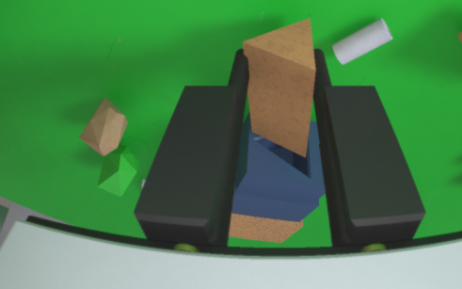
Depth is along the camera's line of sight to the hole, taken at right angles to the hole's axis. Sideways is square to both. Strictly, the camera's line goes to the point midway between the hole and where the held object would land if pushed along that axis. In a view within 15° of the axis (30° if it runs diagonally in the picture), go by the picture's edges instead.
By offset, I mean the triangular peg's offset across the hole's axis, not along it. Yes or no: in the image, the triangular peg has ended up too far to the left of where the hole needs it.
Yes
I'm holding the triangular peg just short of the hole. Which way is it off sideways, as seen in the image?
Left.
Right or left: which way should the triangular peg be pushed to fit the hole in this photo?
It should be pushed to the right.
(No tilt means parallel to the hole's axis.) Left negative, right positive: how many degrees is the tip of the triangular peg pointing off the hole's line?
17°
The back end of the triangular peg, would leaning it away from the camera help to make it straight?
Yes
